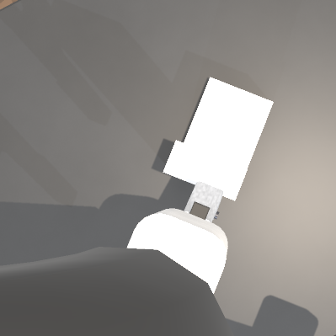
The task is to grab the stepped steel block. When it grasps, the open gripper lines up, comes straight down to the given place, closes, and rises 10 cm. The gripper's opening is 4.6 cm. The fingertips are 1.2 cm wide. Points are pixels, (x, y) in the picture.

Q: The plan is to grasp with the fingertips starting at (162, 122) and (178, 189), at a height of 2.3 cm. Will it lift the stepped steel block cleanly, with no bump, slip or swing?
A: No.
